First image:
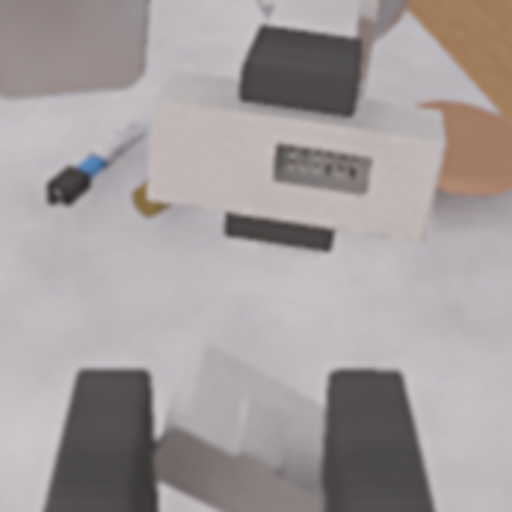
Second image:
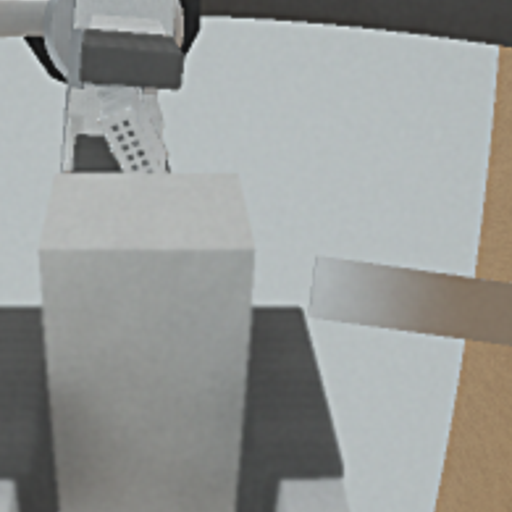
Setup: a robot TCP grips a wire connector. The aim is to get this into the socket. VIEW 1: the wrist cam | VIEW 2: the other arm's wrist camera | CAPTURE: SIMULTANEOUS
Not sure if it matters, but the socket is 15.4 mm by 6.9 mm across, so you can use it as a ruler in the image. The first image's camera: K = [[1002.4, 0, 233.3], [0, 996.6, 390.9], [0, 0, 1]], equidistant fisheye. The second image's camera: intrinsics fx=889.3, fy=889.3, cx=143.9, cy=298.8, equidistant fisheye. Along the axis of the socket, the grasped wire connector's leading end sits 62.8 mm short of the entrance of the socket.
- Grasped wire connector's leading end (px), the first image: (252, 394)
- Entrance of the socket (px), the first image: (321, 169)
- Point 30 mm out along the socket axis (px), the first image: (307, 258)
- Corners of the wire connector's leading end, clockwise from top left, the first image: (204, 338), (330, 406), (297, 446), (174, 382)
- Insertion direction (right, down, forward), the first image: [0.14, -0.58, 0.80]
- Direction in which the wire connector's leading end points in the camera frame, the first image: [0.12, -0.59, 0.80]
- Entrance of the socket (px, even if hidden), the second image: (134, 392)
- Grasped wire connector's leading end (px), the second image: (133, 150)
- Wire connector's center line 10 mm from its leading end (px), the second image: (133, 130)
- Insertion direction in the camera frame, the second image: [0.00, 0.53, -0.85]
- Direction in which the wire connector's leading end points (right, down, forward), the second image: [0.00, 0.52, -0.86]
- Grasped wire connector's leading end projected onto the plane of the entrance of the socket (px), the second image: (125, 369)
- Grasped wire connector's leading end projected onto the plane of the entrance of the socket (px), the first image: (301, 160)

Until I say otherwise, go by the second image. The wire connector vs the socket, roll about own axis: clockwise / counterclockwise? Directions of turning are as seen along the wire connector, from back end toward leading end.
Clockwise

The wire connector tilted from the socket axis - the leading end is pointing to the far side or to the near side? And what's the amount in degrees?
Near side, 1.1°

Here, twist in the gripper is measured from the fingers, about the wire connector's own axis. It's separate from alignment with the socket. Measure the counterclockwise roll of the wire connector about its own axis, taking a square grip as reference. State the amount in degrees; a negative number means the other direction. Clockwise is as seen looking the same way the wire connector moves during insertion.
-29.8

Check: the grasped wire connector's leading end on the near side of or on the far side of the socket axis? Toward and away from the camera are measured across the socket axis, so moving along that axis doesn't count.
Near side

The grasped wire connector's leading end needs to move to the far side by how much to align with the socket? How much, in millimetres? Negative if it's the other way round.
+3.4
